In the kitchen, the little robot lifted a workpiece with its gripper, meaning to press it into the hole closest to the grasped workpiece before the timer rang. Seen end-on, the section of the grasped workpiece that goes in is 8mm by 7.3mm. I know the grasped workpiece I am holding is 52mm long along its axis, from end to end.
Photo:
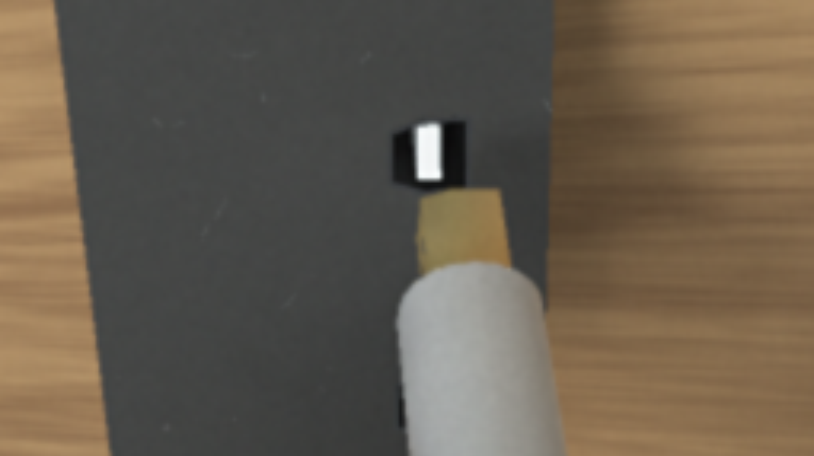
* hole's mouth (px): (429, 156)
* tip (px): (456, 217)
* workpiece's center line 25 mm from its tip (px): (483, 426)
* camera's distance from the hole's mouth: 20.4 cm
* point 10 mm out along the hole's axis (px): (437, 210)
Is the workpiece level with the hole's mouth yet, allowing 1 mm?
no
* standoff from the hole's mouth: 17.6 mm
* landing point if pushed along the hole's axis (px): (440, 121)
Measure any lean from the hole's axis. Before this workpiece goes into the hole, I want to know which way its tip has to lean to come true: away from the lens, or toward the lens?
Away from the lens
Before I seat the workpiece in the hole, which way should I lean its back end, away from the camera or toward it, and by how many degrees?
Toward the camera, by 12 degrees.
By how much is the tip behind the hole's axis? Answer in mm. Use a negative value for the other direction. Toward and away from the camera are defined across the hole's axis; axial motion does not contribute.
-4.1
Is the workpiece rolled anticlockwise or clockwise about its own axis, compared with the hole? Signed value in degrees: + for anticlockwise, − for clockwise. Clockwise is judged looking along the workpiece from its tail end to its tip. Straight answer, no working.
-3
